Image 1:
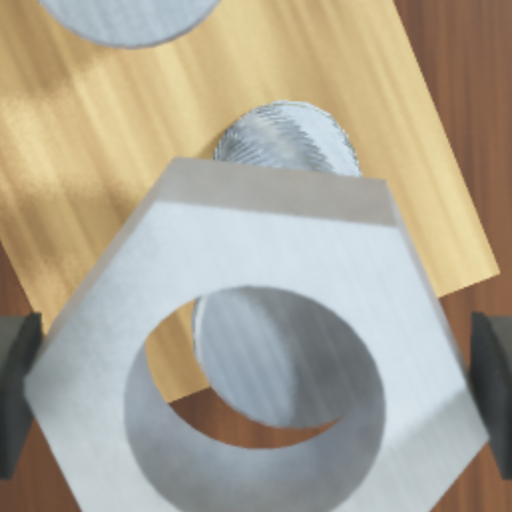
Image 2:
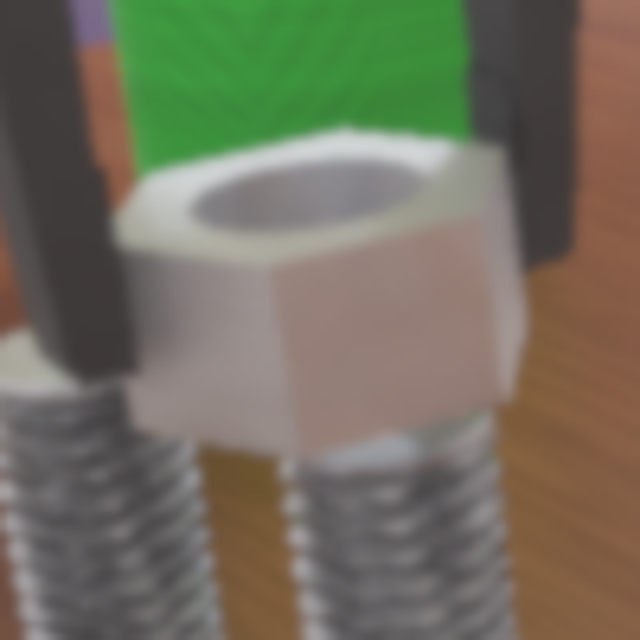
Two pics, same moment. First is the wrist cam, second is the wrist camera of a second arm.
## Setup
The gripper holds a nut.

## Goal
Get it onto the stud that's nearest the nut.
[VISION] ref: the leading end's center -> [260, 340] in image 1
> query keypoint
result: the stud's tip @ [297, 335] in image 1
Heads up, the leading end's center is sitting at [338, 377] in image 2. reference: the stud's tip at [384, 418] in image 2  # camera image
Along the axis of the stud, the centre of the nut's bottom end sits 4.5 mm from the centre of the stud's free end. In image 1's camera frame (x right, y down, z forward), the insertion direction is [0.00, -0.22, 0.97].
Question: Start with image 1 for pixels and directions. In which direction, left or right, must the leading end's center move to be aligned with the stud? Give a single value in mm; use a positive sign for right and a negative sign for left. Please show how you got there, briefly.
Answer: Leading end at [260, 340], stud at [297, 335]
Gap along the axis ≈ 4.5 mm
Pushed straight on, it lands at [260, 323]
Its miss has a component of 37.2 px left
Scale that way ≈ 10.83 px/mm
Offset = 37.2 / 10.83 = 3.4 mm
So: 3.4
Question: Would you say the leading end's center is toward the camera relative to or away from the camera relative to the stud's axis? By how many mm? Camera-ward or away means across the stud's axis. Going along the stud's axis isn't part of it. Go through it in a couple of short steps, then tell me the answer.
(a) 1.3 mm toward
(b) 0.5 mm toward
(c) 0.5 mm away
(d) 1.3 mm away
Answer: Image 1: leading end at [260, 340], stud at [297, 335]
Image 2: leading end at [338, 377], stud at [384, 418]
Let g be the gap along the axis, d the offset away from image 1's camera, and s the offset to the right in image 1
s ≈ -3.4 mm
In image 1 it looks 0.2 mm out along the axis: 0.34 g + 0.94 d + 0.03 s = 0.2
In image 2 it looks 4.0 mm out along the axis: 0.93 g - 0.33 d + 0.18 s = 4.0
Solving: g = 4.5 mm, d = -1.3 mm
So: a
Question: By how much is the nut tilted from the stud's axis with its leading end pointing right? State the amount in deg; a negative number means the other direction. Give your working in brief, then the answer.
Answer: Leading end at [260, 340]
10 mm back along its center line: [257, 380]
If it were straight, that would be at [260, 382]
The difference has a component of 3.5 px left
At about 12.06 px/mm, that's 3.5 / 12.06 = 0.3 mm
Its back end leans asin(0.3 / 10) = 2° that way, so its leading end points right
So: 2
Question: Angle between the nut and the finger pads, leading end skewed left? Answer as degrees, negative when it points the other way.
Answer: -2
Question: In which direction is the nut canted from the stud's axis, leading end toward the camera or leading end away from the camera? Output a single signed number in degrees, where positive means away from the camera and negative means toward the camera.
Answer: 1
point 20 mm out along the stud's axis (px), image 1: [304, 422]
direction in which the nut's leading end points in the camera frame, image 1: [0.03, -0.20, 0.98]
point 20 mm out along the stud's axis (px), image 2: [359, 204]
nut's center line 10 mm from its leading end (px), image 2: [320, 271]
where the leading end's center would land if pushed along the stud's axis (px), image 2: [344, 424]
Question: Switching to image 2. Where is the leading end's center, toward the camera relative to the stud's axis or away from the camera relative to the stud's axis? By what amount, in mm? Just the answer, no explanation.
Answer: 0.4 mm toward
